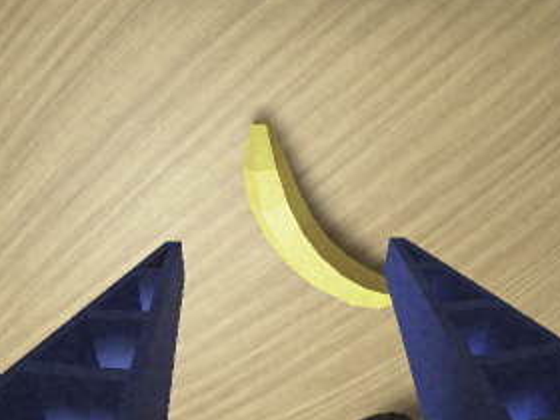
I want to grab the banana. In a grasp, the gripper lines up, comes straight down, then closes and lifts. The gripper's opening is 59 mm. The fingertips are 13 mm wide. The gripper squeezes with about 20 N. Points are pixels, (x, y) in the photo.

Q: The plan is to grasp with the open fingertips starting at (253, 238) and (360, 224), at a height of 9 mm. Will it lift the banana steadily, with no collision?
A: Yes
